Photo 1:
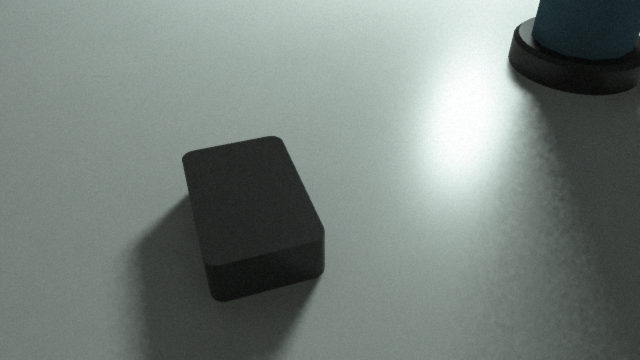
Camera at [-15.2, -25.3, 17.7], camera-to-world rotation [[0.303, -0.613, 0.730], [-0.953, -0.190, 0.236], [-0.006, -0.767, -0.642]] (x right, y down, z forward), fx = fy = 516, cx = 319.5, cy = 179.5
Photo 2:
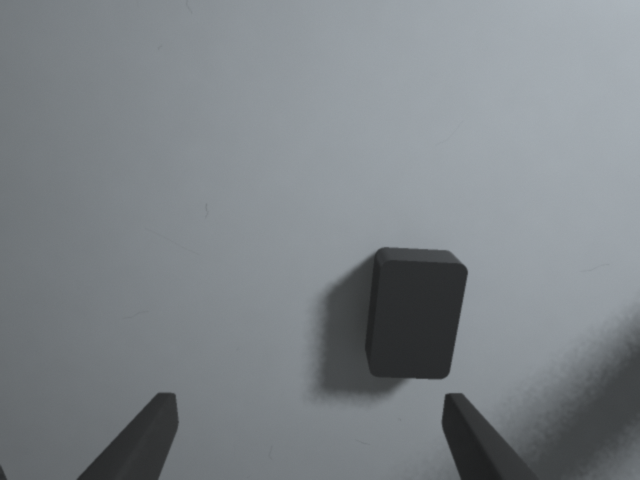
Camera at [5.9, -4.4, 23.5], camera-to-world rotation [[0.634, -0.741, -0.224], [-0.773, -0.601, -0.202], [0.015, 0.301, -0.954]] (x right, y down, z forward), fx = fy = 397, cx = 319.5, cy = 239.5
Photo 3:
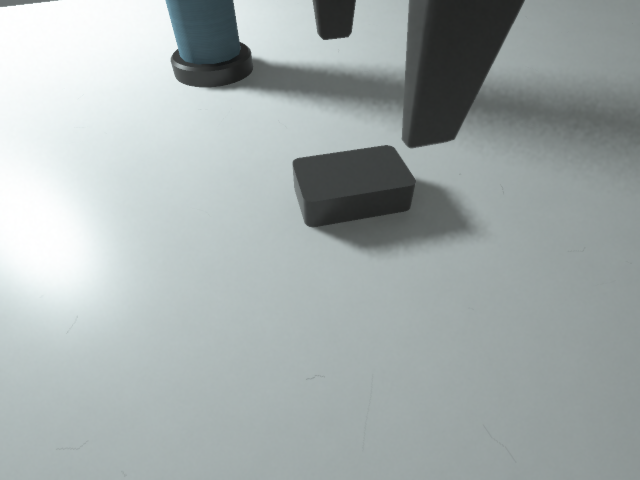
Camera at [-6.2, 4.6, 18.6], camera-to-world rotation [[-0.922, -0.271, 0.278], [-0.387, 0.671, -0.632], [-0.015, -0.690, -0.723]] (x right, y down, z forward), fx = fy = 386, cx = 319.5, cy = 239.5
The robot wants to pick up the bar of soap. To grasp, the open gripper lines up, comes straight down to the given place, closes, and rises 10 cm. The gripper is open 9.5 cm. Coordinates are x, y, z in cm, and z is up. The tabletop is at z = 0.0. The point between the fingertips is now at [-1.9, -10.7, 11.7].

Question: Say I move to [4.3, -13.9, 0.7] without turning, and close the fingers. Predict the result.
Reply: A finger catches its edge, and pushes it aside.

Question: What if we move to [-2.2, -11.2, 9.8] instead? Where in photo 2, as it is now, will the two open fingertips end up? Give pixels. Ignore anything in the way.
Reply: [201, 386] and [434, 386]

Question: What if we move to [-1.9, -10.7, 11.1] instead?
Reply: [183, 396] and [437, 396]

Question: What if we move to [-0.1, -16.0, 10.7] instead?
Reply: [325, 430] and [562, 430]

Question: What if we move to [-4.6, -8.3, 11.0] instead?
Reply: [90, 407] and [343, 407]
